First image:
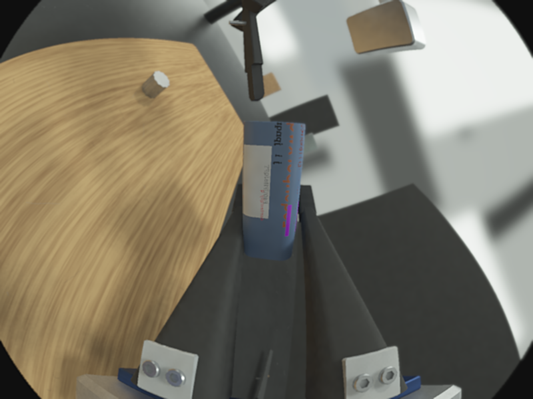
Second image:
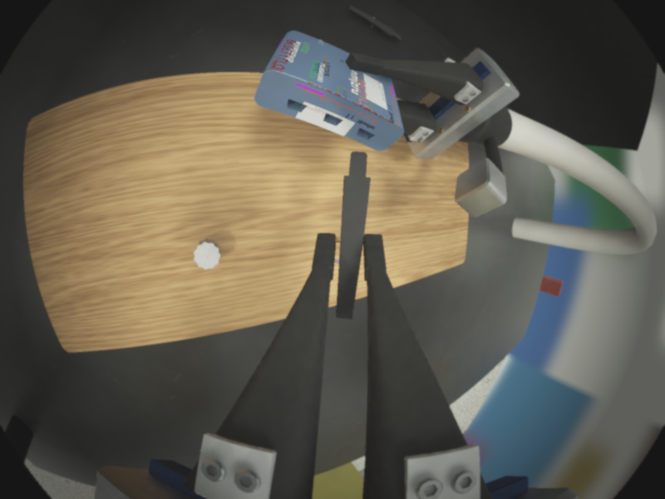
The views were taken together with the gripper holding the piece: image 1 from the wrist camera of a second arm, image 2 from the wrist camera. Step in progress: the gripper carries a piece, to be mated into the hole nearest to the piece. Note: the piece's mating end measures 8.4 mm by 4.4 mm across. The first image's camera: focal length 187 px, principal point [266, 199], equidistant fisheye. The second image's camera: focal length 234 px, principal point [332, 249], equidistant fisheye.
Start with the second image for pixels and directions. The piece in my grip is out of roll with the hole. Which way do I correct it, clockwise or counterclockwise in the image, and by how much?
Clockwise, by 32°.
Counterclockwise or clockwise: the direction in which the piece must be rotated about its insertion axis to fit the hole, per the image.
clockwise
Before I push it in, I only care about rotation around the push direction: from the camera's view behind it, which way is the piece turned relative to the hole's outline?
Counterclockwise
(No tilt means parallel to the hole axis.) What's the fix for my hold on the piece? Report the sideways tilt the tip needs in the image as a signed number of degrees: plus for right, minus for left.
-5°
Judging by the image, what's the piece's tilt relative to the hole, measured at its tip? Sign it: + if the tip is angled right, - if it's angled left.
5°
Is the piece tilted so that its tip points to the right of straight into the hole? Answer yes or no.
yes
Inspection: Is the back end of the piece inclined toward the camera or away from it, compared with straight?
The back end is inclined 6° away from the camera.
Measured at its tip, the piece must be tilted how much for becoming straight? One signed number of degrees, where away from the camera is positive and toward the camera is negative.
+6°
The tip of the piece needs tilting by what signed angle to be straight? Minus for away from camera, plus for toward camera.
-6°
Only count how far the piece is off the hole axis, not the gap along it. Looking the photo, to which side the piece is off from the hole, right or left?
Left
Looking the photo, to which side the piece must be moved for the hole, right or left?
Right
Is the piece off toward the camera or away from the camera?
away from the camera
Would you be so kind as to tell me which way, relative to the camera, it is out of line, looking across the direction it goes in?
Away from the camera
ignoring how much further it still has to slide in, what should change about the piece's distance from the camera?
make it closer
